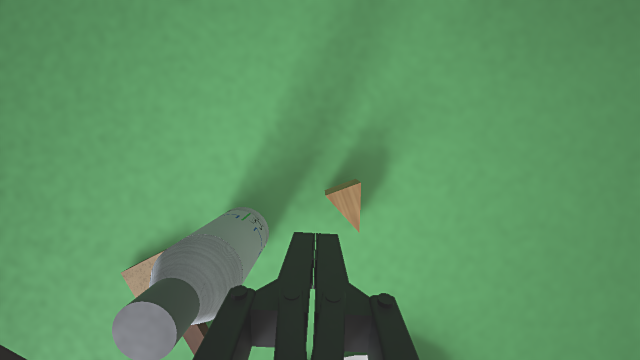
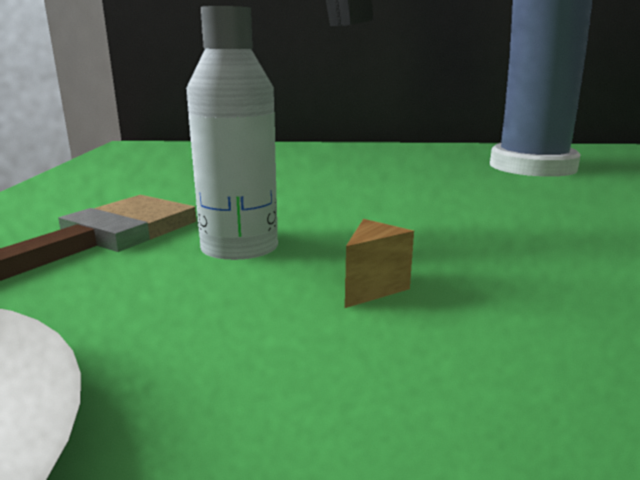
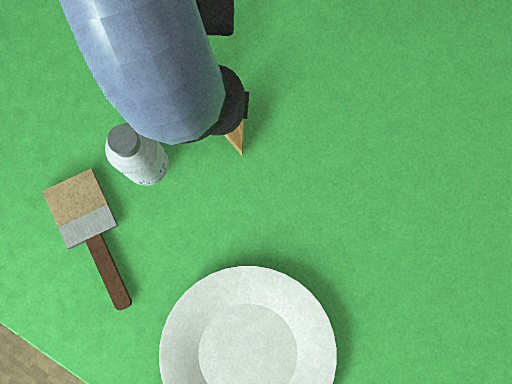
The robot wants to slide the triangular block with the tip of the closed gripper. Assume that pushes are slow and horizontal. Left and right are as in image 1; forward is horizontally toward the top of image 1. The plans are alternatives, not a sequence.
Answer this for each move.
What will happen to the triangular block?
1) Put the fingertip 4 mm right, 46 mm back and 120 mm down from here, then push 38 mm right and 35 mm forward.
It slides, and turns counterclockwise by about 50° (seen from above).
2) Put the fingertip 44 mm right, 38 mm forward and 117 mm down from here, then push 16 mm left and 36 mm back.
It slides, and turns clockwise by about 20° (seen from above).
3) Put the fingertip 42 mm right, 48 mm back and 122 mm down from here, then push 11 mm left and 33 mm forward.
It slides along with almost no turn.
